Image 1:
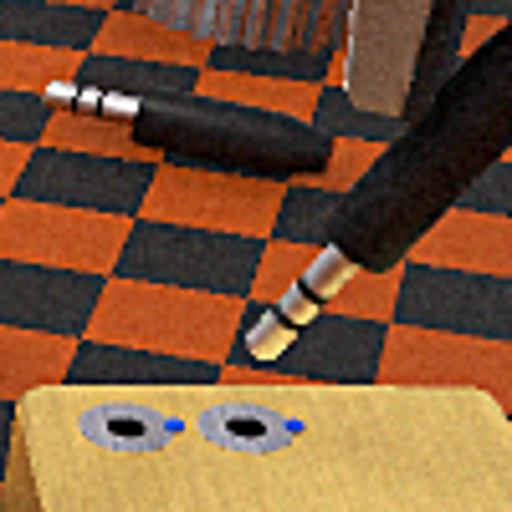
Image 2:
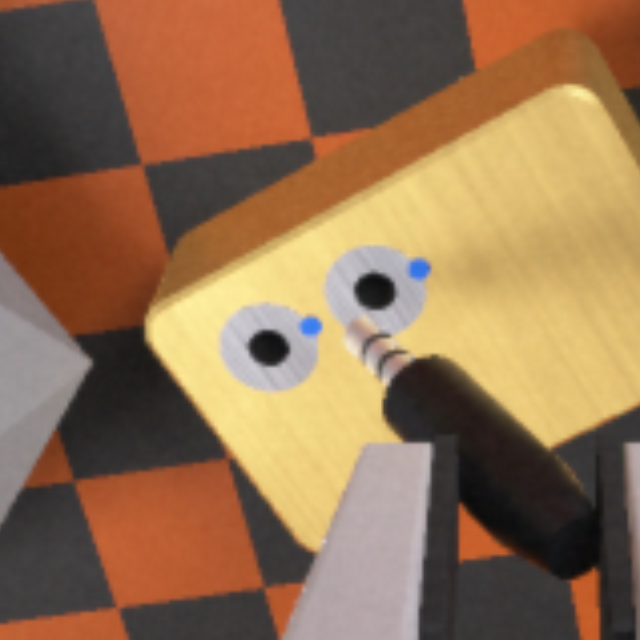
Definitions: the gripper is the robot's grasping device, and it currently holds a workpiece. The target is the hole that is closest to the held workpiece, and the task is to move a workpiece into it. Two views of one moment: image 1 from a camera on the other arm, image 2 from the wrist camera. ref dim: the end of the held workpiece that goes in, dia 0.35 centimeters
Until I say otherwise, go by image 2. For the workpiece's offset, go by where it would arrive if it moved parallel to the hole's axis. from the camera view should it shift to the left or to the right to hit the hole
to the right

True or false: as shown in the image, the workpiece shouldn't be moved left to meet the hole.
True

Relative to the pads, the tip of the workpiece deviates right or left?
left

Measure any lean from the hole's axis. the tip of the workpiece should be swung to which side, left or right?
right

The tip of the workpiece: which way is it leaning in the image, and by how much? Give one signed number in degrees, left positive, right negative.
27°

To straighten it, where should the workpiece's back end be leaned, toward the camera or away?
It should be leaned away from the camera.

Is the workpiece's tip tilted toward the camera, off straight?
No.

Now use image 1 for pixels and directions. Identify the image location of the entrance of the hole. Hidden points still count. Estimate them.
(246, 427)

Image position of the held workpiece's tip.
(257, 349)

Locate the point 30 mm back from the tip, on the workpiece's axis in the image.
(490, 101)

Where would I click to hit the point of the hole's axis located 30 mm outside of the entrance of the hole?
(322, 129)

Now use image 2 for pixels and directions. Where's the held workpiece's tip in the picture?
(359, 332)

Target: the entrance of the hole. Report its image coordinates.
(375, 291)

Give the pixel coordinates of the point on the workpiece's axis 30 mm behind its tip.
(513, 486)

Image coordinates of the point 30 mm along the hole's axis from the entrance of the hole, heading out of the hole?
(347, 456)

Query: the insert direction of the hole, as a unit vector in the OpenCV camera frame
[0.00, -0.50, 0.86]

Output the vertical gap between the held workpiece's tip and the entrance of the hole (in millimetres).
8.4 mm

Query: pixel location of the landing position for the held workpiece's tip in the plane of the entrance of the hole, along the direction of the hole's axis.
(367, 291)

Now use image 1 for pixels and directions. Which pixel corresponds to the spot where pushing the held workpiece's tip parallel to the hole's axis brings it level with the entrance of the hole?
(238, 426)

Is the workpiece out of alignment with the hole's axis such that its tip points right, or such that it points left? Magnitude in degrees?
left, 27°

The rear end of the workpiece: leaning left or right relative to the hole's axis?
right

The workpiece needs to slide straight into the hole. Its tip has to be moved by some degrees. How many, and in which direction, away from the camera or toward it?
5 degrees, toward the camera.

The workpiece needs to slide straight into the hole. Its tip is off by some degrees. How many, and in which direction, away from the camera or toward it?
5 degrees, away from the camera.
